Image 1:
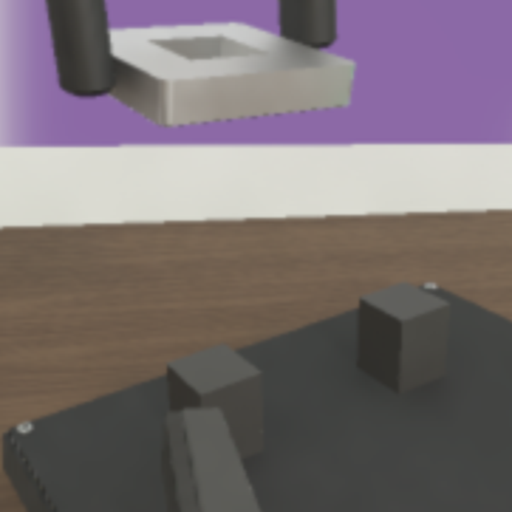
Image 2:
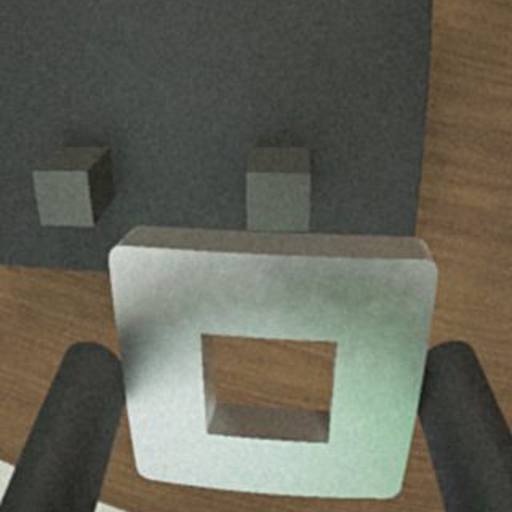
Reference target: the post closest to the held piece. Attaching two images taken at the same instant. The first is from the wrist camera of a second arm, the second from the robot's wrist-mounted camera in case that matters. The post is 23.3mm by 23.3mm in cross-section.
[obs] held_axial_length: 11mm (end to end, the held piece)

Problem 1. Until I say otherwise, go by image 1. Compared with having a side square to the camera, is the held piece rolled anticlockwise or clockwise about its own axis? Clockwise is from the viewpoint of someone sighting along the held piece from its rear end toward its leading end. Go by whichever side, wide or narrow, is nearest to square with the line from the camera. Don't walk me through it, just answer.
Anticlockwise

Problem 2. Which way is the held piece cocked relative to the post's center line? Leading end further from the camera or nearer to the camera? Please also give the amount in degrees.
Further, 3°

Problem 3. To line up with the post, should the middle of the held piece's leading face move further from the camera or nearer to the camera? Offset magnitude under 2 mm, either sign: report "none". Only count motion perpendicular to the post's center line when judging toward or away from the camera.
Further

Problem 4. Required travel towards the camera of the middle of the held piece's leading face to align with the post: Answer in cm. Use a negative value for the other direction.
-0.33

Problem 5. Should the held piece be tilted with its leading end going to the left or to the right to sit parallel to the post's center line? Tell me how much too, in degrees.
Right, 7°

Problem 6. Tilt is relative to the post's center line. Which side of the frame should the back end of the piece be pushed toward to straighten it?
Left
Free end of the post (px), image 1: [212, 367]
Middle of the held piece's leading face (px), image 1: [204, 87]
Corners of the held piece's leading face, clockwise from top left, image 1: [68, 70], [235, 58], [353, 105], [161, 128]
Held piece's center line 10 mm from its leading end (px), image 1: [206, 52]
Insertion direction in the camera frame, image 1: [0.08, 0.92, 0.39]
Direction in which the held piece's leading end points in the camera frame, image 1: [-0.04, 0.90, 0.44]
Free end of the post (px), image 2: [278, 202]
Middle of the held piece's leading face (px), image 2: [273, 361]
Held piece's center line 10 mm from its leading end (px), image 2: [268, 388]
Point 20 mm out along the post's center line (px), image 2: [277, 226]
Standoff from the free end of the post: 9.47 cm
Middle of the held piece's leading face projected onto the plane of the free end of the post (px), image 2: [277, 193]
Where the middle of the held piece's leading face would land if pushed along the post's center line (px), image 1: [219, 372]

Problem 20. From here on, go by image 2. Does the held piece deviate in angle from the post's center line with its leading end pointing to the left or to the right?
Right

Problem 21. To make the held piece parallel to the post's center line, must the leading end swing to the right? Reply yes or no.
No

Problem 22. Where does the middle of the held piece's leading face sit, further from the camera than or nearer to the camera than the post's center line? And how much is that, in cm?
Nearer, 0.38 cm
